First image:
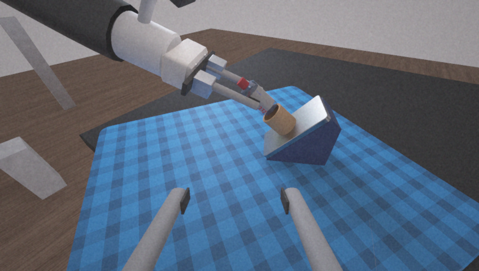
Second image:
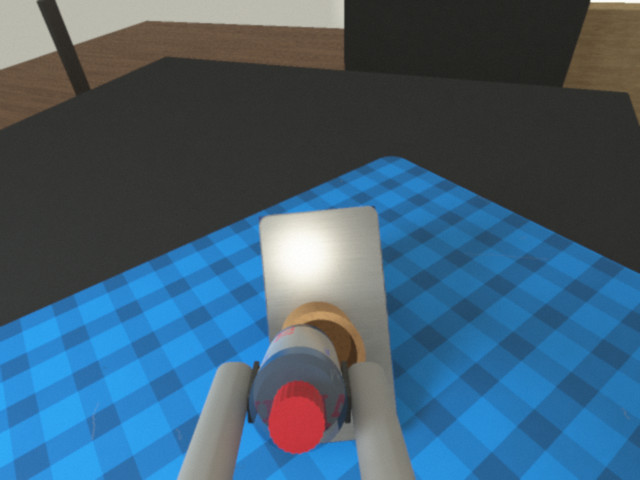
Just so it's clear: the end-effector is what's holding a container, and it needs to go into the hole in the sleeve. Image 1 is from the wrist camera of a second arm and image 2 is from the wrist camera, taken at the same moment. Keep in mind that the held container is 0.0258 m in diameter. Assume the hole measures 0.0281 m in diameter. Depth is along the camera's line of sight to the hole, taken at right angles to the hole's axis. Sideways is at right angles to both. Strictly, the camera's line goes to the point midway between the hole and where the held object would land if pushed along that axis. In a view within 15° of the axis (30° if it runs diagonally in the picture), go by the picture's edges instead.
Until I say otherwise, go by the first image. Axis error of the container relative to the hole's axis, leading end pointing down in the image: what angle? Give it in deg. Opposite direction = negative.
0.7

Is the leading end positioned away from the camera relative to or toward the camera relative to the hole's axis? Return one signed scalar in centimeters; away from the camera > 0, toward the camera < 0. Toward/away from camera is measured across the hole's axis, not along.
0.64

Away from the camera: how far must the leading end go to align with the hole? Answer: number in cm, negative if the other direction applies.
-0.64
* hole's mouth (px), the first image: [271, 112]
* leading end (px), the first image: [271, 109]
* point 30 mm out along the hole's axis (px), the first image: [256, 99]
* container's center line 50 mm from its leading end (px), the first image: [246, 87]
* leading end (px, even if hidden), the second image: [301, 357]
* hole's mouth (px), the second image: [320, 356]
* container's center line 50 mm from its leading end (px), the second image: [298, 404]
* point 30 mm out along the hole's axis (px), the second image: [324, 380]
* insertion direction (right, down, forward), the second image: [-0.02, 0.04, 1.00]
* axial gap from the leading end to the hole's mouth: 0.03 cm
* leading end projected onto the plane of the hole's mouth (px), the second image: [301, 357]
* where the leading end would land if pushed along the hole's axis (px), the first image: [271, 109]
